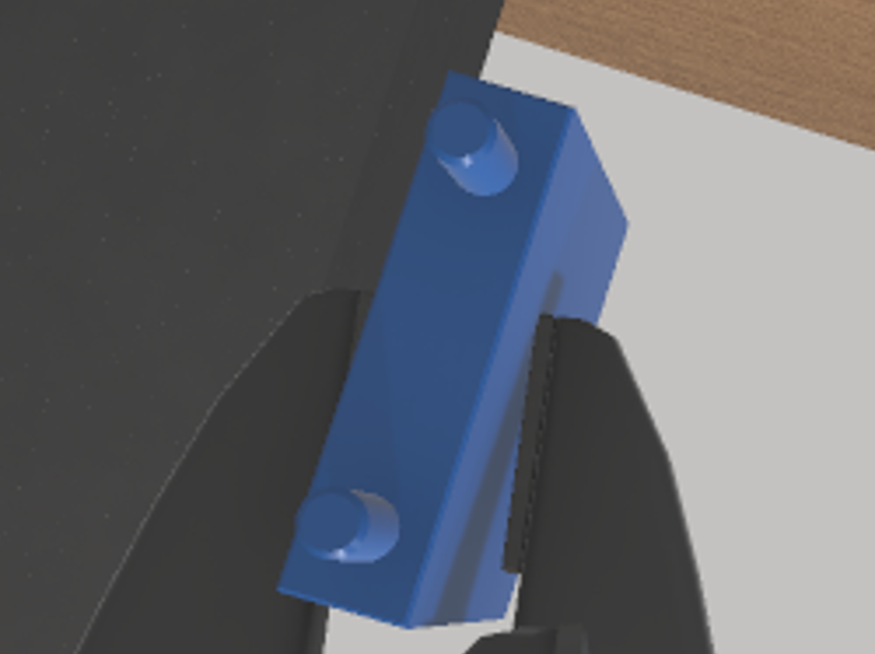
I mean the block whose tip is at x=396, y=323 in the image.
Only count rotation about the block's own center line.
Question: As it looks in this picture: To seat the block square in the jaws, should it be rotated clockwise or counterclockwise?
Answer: counterclockwise
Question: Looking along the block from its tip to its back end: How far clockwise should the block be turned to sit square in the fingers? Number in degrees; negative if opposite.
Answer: -9.2
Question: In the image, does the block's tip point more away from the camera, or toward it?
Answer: toward
